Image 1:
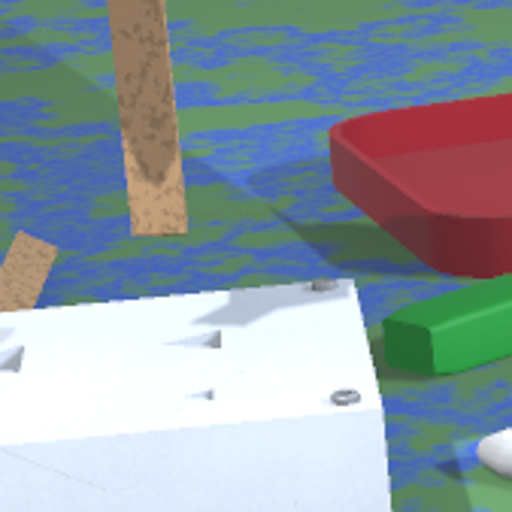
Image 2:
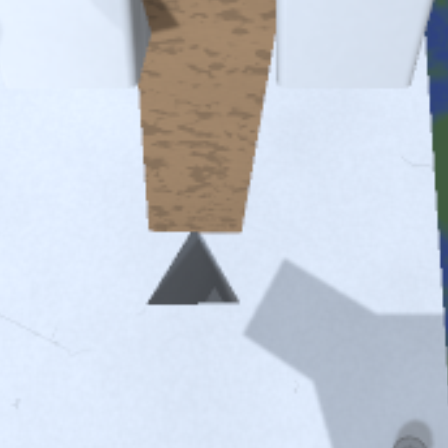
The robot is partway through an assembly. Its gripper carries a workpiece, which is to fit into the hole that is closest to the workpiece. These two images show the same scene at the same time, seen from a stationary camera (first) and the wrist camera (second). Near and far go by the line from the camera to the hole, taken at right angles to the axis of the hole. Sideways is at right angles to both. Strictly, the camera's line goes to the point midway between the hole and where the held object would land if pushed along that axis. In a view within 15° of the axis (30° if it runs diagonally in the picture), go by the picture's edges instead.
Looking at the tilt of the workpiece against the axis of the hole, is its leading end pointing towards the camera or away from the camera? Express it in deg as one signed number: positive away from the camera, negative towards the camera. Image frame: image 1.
-6
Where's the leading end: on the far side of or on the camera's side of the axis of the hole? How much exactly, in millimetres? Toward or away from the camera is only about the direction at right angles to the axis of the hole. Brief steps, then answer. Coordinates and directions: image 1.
Image 1: leading end at (169, 232), hole at (201, 340)
Image 2: leading end at (196, 207), hole at (194, 277)
Let g be the gap along the axis, d the offset away from image 1's camera, and s the offset to the right in image 1
s ≈ -3.5 mm
In image 1 it looks 19.1 mm out along the axis: 0.96 g + 0.27 d = 19.1
In image 2 it looks 3.0 mm across the axis (right is positive): 0.94 d - 0.33 s = 3.0
Solving: g = 19.3 mm, d = 2.0 mm
Final answer: Far side, 2.0 mm
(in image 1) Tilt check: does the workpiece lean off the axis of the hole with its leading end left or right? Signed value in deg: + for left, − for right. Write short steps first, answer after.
Leading end at (169, 232)
30 mm back along its center line: (150, 59)
If it were straight, that would be at (150, 61)
The difference has a component of 0.1 px right
At about 5.88 px/mm, that's 0.1 / 5.88 = 0.0 mm
Its back end leans asin(0.0 / 30) = 0° that way
Final answer: 0
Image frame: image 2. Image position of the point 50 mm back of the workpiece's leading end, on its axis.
(205, 26)
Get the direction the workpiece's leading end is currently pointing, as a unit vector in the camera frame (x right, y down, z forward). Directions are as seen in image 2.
[-0.10, 0.46, 0.88]
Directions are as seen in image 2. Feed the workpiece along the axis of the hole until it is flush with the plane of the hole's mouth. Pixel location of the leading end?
(208, 250)
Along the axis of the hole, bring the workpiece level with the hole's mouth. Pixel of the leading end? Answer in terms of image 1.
(180, 339)
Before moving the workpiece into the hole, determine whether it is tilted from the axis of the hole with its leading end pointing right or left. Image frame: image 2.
Left
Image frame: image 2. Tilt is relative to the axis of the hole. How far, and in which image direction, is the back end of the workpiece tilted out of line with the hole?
6° to the right
